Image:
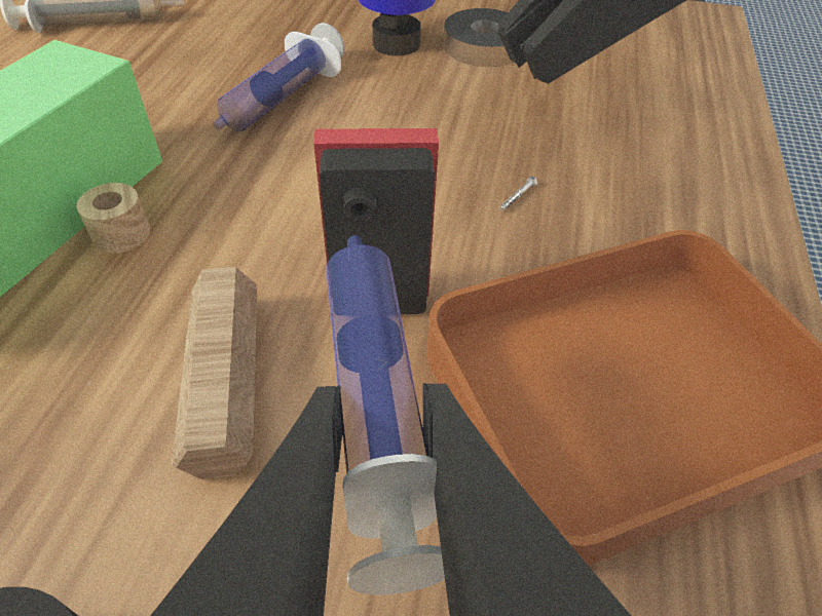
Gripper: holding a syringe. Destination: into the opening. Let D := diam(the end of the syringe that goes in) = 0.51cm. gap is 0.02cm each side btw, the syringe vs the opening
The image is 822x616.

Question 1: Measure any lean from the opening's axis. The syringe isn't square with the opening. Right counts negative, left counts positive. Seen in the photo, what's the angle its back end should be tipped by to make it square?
6°

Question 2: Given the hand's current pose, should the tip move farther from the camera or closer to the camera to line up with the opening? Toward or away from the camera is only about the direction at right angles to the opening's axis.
closer

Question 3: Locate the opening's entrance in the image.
[359, 209]

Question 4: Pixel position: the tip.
[354, 240]

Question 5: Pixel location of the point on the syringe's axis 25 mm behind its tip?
[363, 302]

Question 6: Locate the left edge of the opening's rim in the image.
[350, 209]

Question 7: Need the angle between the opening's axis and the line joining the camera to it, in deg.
40

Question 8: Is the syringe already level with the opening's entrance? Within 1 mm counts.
no

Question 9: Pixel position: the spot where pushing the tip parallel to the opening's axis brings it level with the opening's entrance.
[354, 213]

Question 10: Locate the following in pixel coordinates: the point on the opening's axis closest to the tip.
[359, 236]
